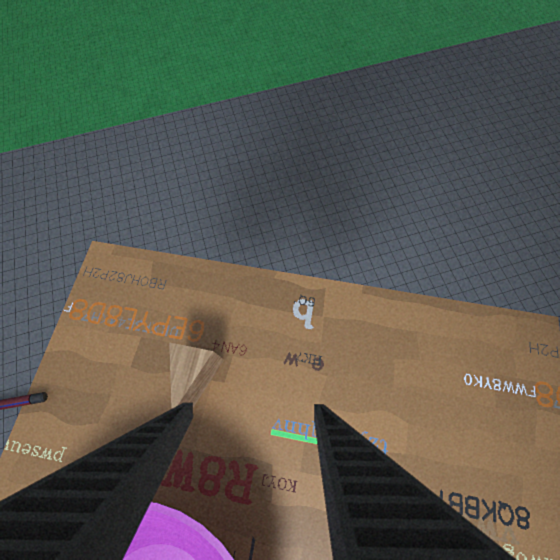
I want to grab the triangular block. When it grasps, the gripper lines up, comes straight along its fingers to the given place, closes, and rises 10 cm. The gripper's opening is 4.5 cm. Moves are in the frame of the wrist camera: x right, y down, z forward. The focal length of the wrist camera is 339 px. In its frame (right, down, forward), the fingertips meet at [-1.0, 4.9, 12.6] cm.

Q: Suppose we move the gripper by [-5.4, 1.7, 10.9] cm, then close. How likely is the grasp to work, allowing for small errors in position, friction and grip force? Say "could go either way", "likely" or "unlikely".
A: likely
